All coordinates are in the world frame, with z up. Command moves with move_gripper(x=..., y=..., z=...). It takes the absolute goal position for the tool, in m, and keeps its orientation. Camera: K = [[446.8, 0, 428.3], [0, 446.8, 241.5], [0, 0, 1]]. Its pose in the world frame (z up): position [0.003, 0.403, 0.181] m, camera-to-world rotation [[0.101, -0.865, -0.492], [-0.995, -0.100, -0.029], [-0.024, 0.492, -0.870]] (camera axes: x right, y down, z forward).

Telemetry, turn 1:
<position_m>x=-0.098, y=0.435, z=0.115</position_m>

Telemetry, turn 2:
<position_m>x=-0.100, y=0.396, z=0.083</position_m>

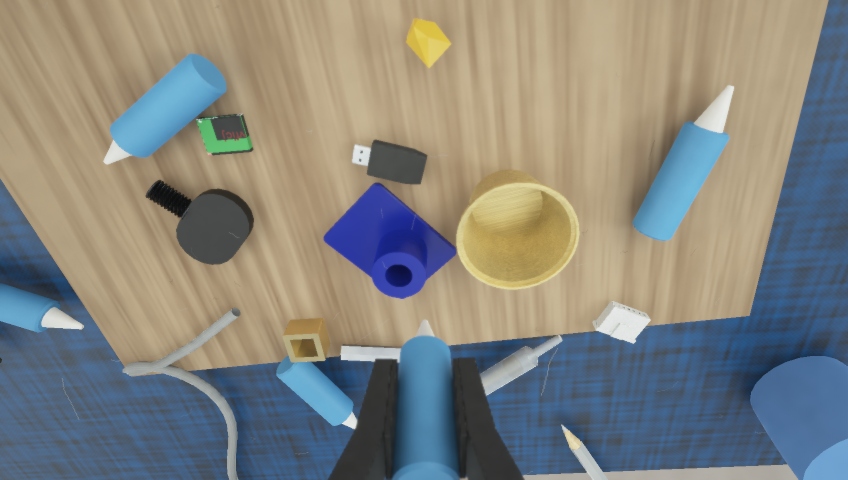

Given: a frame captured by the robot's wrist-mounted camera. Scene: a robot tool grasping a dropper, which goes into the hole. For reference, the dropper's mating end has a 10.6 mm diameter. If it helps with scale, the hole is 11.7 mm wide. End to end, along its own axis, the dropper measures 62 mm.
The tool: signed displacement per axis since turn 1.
x=-0.002, y=-0.039, z=-0.032

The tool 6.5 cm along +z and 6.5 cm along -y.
move_gripper(x=-0.100, y=0.331, z=0.148)

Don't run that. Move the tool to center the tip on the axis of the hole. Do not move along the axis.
move_gripper(x=-0.102, y=0.408, z=0.083)
